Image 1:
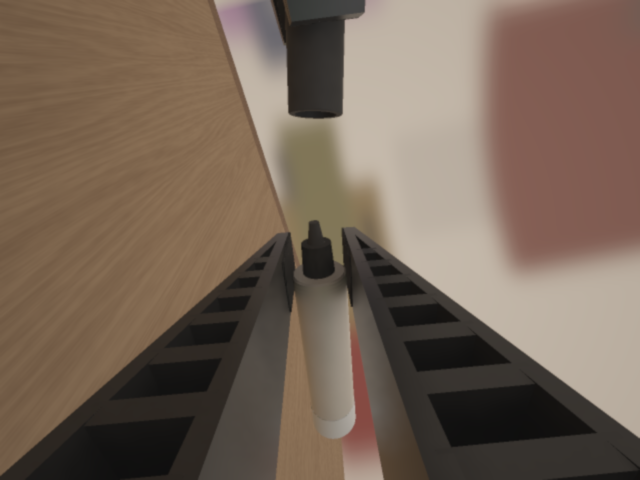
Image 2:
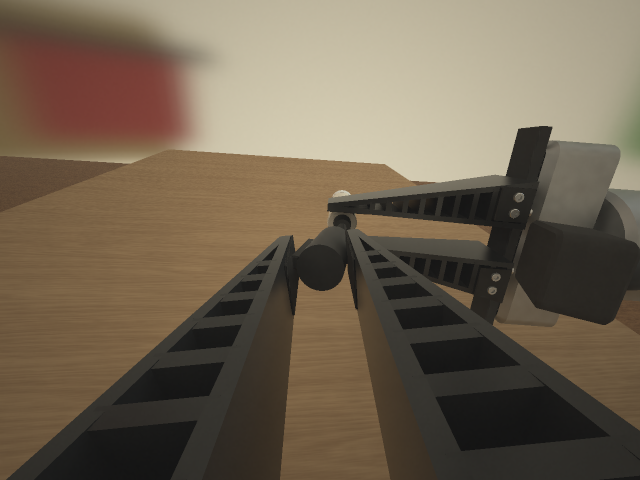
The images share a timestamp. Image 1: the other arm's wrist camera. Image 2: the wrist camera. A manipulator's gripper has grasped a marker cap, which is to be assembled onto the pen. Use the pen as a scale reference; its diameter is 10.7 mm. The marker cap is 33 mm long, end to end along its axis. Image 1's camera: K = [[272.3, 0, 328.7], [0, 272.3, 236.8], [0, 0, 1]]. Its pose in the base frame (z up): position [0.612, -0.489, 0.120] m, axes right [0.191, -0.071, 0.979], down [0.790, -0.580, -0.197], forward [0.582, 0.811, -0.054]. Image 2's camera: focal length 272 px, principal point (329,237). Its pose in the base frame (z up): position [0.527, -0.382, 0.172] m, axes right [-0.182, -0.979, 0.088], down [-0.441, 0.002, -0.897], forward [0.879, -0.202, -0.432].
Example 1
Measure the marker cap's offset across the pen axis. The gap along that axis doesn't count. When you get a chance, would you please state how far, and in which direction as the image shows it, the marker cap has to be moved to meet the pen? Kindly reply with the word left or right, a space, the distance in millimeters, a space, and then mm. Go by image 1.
left 3.4 mm
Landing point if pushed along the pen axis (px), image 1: (324,217)
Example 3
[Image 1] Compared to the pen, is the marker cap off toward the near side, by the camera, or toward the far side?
Toward the far side, 3.7 mm.
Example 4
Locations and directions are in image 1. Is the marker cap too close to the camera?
No.
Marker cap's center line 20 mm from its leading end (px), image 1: (315,30)
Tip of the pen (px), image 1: (313,221)
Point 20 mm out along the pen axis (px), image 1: (306,153)
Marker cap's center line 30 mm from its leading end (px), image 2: (322,264)
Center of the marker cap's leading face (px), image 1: (315,114)
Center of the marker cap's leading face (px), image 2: (334,243)
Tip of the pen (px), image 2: (342,231)
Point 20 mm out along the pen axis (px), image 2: (342,243)
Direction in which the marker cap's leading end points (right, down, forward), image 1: [-0.01, 0.96, 0.27]
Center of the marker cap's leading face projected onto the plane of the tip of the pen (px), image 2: (335,224)
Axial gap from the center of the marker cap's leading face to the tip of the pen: 29.9 mm
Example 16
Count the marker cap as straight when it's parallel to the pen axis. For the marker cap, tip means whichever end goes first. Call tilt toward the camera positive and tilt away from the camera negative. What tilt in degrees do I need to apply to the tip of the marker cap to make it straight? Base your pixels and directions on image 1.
-7°
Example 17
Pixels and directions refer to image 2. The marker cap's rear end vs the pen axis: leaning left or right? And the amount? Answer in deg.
Left, 6°
